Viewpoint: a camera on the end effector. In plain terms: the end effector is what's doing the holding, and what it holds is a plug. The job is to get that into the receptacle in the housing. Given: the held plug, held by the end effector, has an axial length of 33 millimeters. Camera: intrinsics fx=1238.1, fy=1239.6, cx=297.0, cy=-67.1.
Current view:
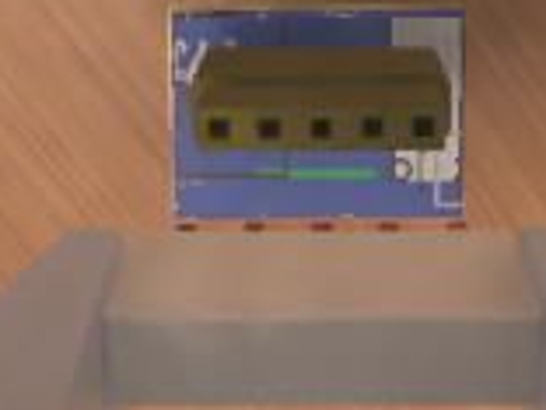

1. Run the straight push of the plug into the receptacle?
Yes. It's lined up and straight, so push it straight in.

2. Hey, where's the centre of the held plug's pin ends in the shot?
(321, 232)

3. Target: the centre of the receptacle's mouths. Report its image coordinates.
(320, 128)

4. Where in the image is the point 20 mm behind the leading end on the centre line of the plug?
(322, 302)

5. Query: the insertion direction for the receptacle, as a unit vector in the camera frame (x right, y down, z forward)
[0.02, -0.12, 0.99]

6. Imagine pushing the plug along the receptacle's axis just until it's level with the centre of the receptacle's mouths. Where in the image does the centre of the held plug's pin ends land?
(320, 129)
